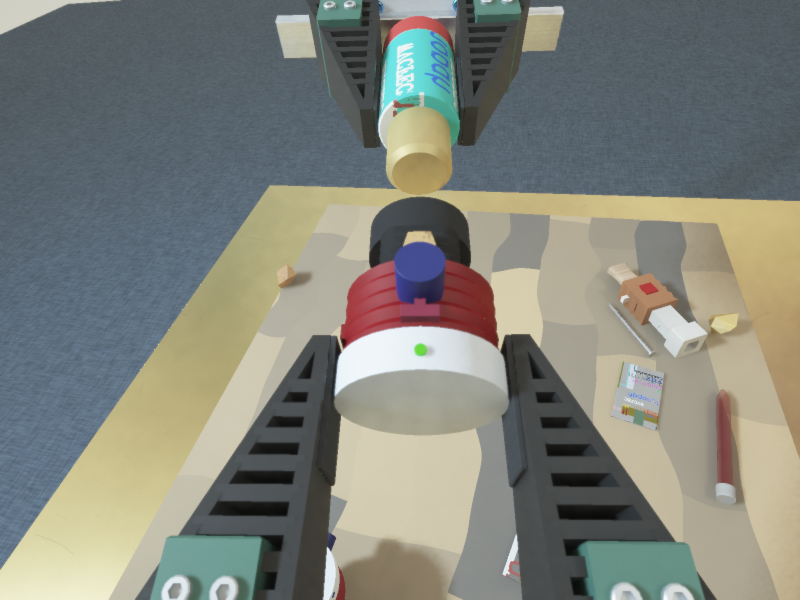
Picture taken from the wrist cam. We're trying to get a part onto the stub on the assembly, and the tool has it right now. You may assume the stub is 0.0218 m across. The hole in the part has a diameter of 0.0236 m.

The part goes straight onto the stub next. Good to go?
Yes. It's lined up and straight, so guide it straight on.
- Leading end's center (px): [419, 231]
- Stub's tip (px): [419, 174]
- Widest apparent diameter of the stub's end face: 54 px
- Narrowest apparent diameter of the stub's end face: 42 px
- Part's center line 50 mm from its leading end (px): [420, 388]
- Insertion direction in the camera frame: [0.02, -0.83, 0.56]
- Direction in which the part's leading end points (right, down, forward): [0.02, -0.83, 0.56]
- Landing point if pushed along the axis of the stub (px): [419, 174]
